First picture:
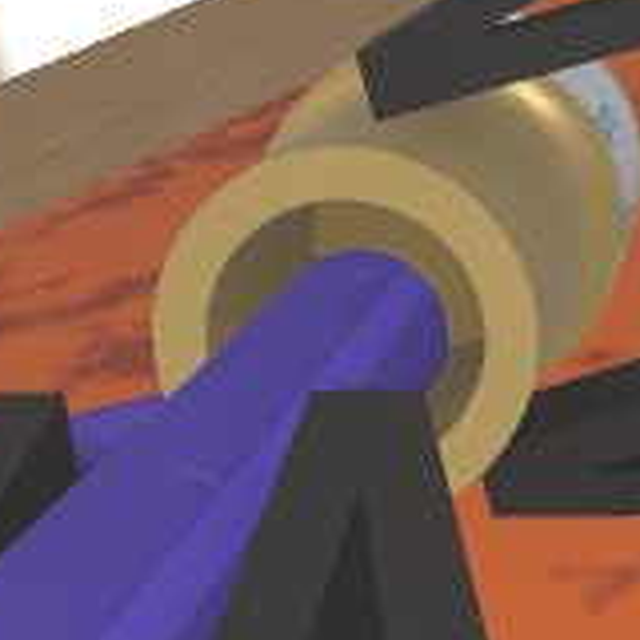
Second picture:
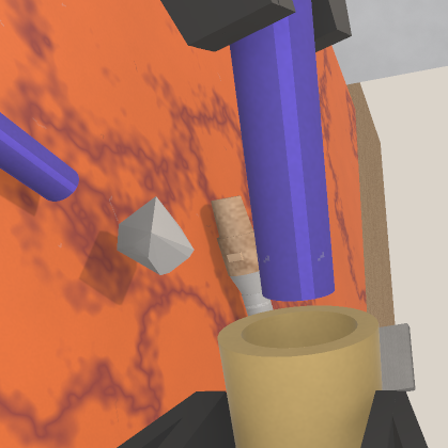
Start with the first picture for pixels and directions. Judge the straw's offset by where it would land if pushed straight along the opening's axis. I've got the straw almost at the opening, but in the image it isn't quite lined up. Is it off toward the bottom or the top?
top
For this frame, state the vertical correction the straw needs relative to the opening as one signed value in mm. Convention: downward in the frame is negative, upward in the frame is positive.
-1.9 mm
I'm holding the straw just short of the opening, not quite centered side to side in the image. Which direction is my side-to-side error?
Rightward.
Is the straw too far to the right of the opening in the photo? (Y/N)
Y
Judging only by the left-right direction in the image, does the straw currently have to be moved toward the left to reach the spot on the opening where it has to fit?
Yes
